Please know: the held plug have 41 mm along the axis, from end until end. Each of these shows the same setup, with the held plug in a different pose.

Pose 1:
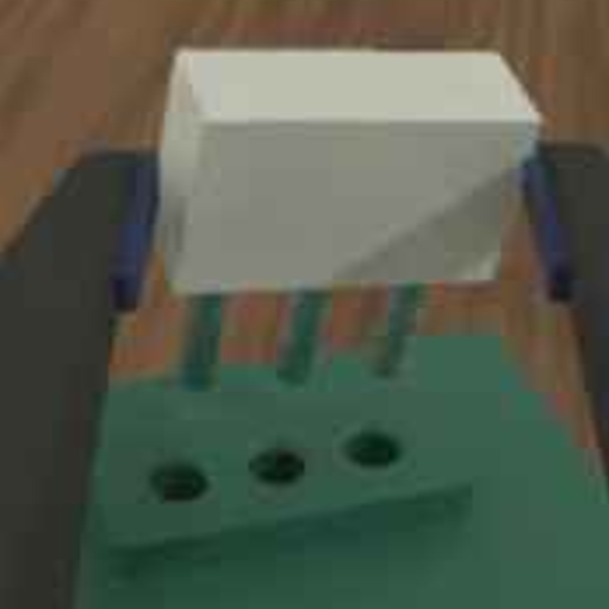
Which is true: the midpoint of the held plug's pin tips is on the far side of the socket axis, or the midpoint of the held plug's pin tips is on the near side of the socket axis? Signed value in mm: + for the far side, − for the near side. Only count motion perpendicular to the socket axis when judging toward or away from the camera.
7.4
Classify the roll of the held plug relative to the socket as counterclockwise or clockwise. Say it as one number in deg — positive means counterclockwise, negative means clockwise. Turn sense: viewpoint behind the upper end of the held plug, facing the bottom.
-3
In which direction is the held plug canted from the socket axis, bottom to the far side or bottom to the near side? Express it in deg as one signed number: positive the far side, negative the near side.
5
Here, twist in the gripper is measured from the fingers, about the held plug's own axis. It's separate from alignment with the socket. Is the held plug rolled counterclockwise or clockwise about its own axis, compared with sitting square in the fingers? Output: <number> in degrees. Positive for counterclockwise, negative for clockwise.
16
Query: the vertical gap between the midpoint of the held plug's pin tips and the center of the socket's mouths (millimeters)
8.0 mm

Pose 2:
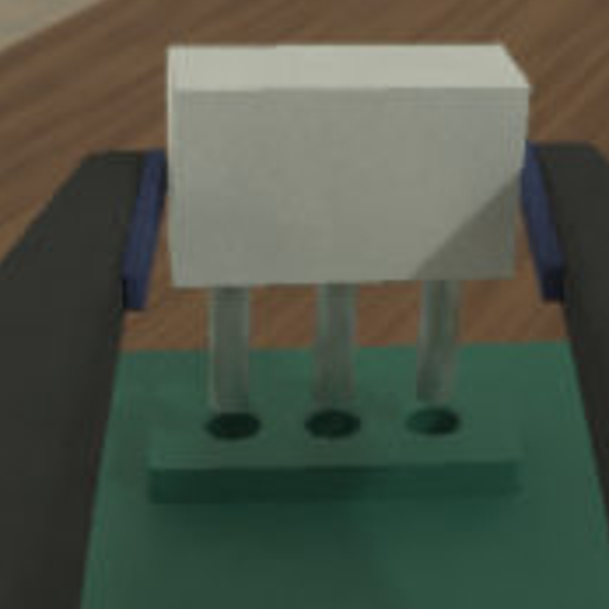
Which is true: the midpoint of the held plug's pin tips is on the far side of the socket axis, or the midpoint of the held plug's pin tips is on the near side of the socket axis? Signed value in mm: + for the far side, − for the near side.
-5.0
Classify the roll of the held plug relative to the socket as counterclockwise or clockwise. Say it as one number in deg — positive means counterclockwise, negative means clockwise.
7
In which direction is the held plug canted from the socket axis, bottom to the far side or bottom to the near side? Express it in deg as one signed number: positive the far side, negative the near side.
-1
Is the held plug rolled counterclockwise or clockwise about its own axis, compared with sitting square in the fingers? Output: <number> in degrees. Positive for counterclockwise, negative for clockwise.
7
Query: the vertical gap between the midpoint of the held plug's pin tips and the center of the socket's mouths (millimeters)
6.0 mm

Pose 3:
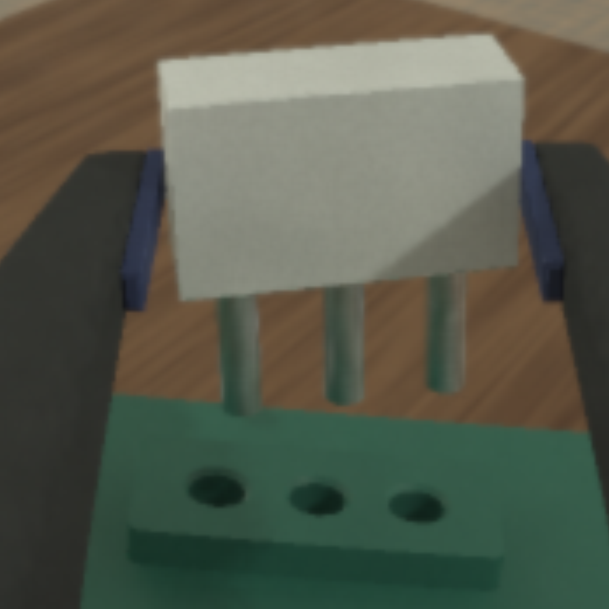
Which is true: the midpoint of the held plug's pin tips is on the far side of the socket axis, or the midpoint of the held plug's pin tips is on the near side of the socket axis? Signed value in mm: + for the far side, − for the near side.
2.3
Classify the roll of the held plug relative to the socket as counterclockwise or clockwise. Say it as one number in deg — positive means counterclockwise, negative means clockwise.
9
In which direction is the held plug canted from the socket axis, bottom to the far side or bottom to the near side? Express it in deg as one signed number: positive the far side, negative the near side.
1
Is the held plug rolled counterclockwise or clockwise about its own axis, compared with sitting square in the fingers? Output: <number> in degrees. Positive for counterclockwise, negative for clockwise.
9
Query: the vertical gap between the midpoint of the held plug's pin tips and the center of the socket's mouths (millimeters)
13.1 mm

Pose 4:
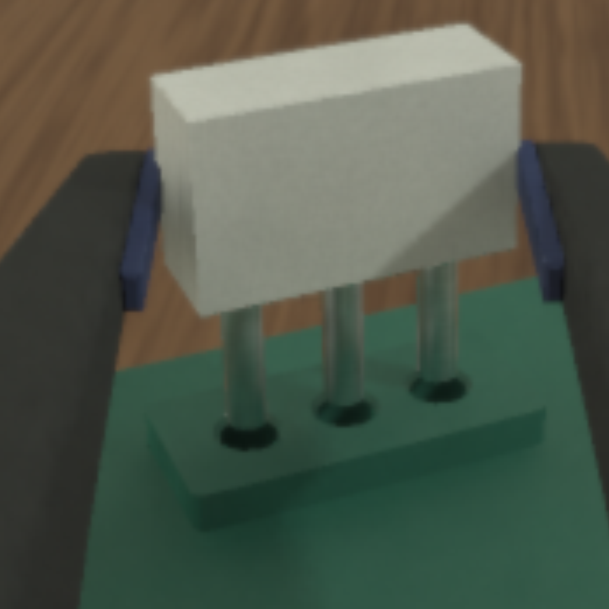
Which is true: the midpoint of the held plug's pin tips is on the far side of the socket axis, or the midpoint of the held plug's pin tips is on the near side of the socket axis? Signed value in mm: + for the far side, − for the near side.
0.3
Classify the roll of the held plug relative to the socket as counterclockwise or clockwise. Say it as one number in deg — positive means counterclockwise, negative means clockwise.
0
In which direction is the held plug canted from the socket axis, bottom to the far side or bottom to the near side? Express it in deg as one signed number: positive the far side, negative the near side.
0
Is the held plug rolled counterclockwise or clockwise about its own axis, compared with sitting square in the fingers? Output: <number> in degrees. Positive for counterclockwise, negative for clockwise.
22
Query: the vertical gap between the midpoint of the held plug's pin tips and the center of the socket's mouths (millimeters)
1.5 mm
